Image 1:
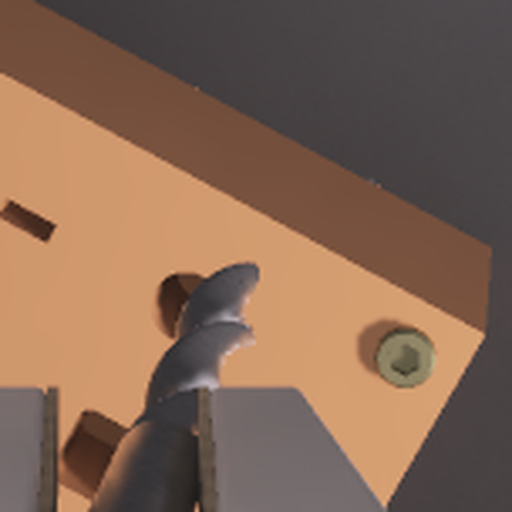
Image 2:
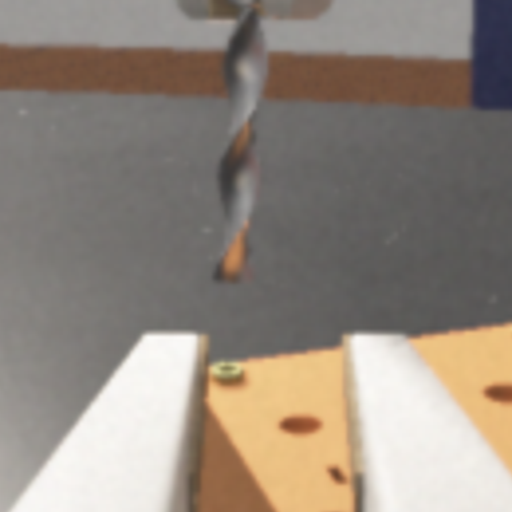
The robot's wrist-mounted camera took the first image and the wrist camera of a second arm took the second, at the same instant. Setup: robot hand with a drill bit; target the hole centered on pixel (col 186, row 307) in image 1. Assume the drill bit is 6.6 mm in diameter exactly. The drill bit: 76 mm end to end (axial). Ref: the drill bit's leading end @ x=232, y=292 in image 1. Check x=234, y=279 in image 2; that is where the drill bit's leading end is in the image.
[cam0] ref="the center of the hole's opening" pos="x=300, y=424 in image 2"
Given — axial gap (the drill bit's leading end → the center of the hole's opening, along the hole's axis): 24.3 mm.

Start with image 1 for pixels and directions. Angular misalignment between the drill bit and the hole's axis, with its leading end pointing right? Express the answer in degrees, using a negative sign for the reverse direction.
0

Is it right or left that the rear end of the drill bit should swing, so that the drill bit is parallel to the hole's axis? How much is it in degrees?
0 degrees

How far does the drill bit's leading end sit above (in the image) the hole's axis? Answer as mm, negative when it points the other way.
6.8

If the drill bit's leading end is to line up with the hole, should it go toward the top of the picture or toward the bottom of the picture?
down

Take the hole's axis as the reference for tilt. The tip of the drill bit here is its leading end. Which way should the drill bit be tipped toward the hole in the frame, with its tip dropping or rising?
dropping

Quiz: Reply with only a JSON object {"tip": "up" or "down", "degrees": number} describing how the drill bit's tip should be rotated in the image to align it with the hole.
{"tip": "down", "degrees": 5}
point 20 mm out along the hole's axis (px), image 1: x=157, y=354
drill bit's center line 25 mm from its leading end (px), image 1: x=194, y=385
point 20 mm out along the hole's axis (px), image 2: x=299, y=306
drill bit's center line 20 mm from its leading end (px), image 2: x=240, y=150
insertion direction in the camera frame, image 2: [0.01, 0.93, 0.36]
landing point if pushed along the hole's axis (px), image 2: x=237, y=424
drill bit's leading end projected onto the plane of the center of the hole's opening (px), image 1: x=261, y=240

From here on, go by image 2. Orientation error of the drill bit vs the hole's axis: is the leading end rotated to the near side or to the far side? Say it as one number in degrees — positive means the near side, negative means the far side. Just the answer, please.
3

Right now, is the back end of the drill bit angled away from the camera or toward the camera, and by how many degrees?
Away from the camera, 3 degrees
